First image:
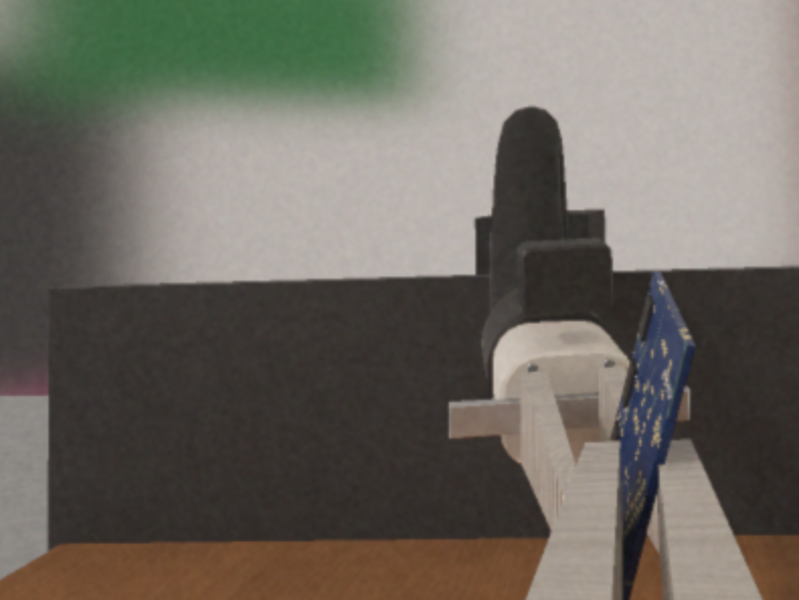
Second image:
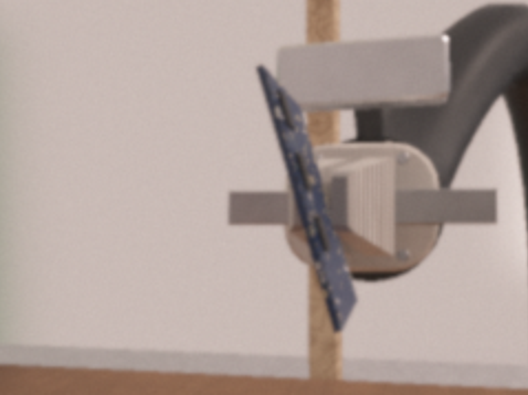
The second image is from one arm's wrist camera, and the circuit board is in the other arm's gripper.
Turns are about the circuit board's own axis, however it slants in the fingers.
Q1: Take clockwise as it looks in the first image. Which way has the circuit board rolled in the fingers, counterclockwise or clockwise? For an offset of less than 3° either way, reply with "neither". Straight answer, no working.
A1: Clockwise

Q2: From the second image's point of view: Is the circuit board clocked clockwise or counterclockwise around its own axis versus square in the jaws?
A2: Counterclockwise
